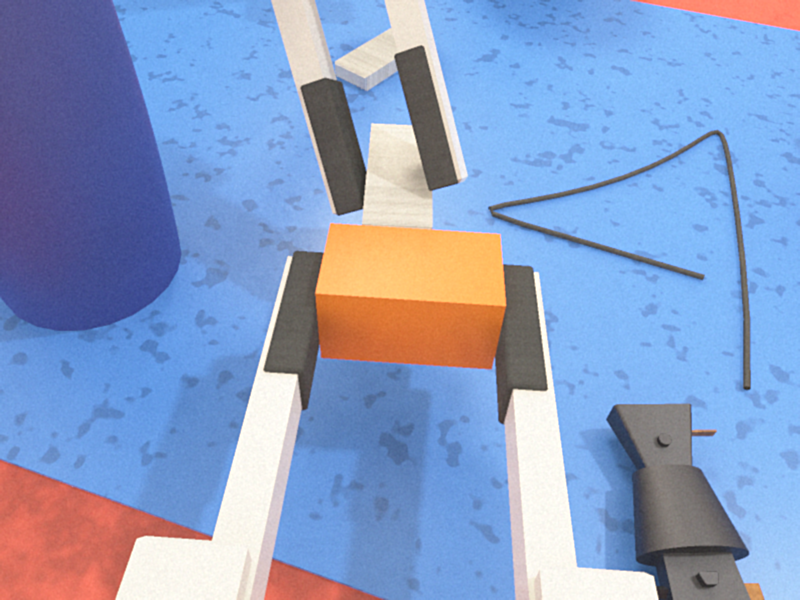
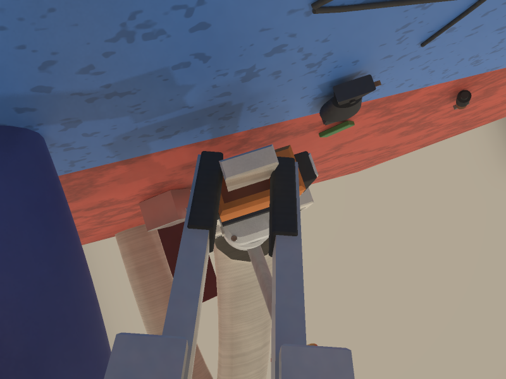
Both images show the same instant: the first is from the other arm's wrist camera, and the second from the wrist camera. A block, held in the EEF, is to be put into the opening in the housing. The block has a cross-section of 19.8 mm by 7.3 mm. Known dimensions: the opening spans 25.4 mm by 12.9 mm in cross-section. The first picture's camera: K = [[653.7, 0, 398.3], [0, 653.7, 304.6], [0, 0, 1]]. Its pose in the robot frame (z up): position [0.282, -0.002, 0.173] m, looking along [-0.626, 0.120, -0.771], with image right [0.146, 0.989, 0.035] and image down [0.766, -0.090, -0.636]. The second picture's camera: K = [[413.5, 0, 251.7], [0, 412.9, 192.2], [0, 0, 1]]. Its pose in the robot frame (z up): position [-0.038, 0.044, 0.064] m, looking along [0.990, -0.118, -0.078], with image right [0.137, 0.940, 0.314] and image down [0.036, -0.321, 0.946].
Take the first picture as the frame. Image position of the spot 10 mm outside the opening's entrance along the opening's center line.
[395, 231]

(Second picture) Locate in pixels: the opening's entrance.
[245, 183]

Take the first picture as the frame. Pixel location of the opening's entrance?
[393, 255]

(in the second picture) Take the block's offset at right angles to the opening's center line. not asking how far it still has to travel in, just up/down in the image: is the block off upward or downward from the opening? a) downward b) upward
b

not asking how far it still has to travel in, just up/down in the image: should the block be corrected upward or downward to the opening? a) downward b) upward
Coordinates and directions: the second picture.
a

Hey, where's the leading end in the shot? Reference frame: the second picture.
[246, 177]

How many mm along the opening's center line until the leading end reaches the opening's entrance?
9 mm

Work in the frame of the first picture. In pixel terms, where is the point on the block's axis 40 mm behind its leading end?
[400, 147]

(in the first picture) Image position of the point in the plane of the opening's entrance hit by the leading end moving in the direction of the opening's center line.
[394, 256]

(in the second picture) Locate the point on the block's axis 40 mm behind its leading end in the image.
[248, 165]

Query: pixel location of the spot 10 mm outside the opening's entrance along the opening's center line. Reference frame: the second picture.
[245, 178]

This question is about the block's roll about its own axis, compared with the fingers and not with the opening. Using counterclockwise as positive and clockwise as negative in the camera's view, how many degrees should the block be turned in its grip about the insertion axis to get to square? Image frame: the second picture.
-22°

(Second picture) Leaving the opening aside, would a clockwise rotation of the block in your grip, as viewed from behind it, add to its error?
No

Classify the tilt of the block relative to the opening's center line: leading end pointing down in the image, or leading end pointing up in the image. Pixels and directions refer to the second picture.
up

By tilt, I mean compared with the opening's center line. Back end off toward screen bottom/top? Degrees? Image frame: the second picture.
Toward screen bottom, 5°

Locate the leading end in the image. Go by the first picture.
[396, 236]

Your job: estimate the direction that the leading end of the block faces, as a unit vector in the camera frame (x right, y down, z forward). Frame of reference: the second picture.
[-0.04, 0.08, 1.00]

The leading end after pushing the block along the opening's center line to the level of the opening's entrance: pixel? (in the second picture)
[245, 181]

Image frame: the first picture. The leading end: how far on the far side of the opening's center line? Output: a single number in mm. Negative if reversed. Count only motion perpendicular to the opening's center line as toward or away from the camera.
1
